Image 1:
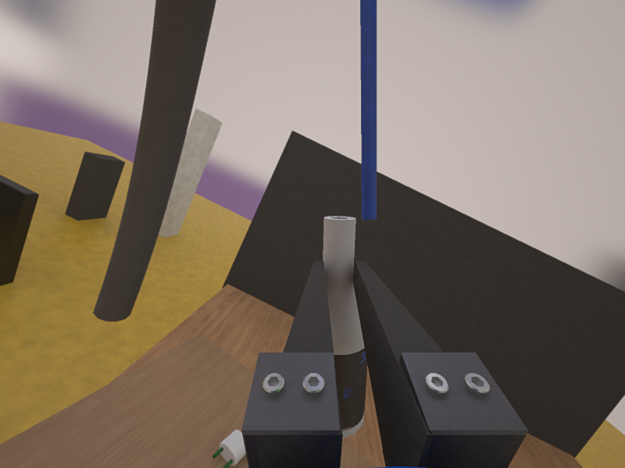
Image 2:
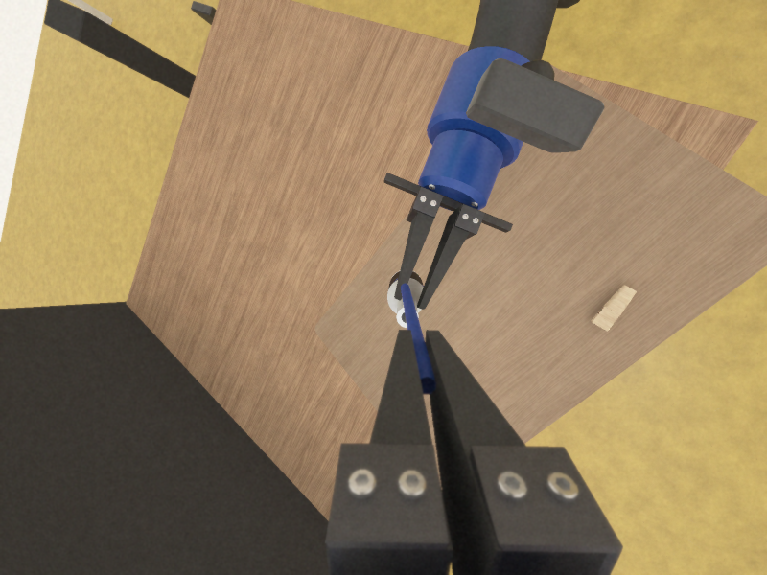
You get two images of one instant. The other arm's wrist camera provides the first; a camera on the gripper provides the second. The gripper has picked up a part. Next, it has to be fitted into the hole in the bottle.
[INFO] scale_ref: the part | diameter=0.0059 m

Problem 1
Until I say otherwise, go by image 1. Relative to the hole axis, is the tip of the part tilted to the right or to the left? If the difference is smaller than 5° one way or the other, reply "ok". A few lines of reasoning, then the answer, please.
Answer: Tip at [369, 218]
50 mm back along its center line: [368, 86]
If it were straight, that would be at [376, 86]
The difference has a component of 7.6 px to the left
At about 2.73 px/mm, that's 7.6 / 2.73 = 2.8 mm
Its back end leans asin(2.8 / 50) = 3° that way, so its tip points to the right
So: ok
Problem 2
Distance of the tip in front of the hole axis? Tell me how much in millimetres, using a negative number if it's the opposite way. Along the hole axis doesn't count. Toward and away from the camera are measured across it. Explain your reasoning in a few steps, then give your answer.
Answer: Image 1: tip at [369, 218], hole at [339, 218]
Image 2: tip at [405, 287], hole at [407, 317]
Let g be the gap along the axis, d the offset away from image 1's camera, and s the offset to the right in image 1
s ≈ 12.7 mm
In image 1 it looks 0.1 mm out along the axis: 0.99 g + 0.12 d - 0.01 s = 0.1
In image 2 it looks -19.9 mm out along the axis: 0.3 g + 0.79 d - 0.54 s = -19.9
Solving: g = 2.3 mm, d = -17.4 mm
So: 17.4
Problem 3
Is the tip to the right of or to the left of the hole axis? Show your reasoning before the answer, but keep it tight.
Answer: Tip at [369, 218], hole at [339, 218]
Gap along the axis ≈ 2.2 mm
Pushed straight in, it lands at [368, 224]
Its miss has a component of 29.0 px to the right
Scale that way ≈ 2.29 px/mm
Offset = 29.0 / 2.29 = 12.7 mm
So: Right
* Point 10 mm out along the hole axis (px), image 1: [340, 196]
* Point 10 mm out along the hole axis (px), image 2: [407, 322]
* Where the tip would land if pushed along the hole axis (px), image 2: [405, 286]
